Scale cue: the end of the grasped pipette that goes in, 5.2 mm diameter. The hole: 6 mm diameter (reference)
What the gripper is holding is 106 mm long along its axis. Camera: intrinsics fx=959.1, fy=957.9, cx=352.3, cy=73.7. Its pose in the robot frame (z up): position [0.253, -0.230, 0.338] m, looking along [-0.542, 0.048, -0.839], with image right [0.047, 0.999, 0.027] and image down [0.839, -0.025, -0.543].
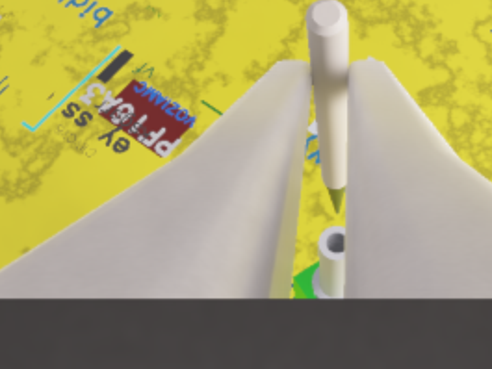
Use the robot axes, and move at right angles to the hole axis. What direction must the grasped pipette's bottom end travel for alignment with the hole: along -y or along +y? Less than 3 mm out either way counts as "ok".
ok
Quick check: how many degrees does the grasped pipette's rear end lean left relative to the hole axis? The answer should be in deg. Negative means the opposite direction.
1
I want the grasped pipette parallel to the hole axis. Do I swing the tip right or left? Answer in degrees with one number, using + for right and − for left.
-1
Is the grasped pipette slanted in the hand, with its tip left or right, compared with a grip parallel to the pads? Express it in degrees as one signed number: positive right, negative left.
0
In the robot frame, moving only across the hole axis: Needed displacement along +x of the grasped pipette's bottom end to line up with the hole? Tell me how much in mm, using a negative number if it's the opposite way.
-4.3
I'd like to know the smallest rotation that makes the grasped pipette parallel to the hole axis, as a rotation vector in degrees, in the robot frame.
[-2, -9, 0]
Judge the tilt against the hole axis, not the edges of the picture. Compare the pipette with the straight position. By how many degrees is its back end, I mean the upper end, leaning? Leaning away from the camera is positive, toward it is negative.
-10°
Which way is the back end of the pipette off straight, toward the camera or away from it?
Toward the camera, by 10°.
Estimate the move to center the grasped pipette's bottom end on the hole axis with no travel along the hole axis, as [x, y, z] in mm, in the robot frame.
[-4.3, 0.4, 0.0]
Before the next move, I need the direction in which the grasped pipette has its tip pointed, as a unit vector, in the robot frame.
[-0.16, 0.03, -0.99]
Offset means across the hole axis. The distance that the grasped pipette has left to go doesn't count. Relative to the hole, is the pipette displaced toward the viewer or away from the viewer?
Toward the viewer
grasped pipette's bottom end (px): x=337, y=211
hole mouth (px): x=337, y=242
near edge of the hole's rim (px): x=336, y=253
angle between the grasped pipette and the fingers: 41 degrees
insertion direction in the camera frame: [-0.03, 0.54, 0.84]
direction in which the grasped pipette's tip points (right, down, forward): [0.00, 0.40, 0.92]
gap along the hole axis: 29.2 mm
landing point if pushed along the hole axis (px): x=335, y=257
